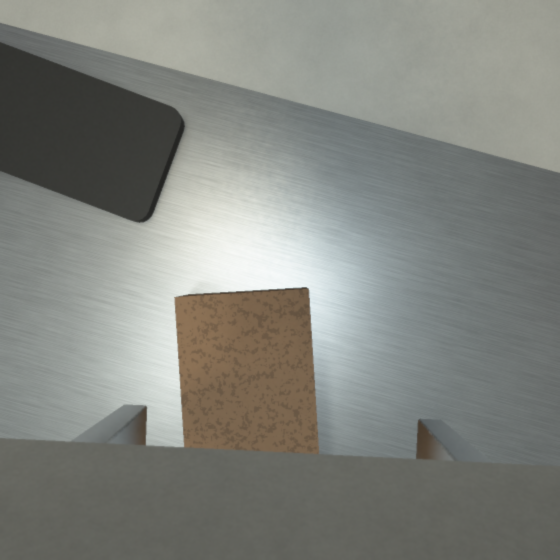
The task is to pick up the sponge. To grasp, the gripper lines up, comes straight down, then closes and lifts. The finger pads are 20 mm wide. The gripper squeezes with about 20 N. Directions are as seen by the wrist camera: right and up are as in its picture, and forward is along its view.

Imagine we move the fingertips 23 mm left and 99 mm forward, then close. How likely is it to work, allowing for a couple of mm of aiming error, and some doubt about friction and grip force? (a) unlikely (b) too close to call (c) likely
b
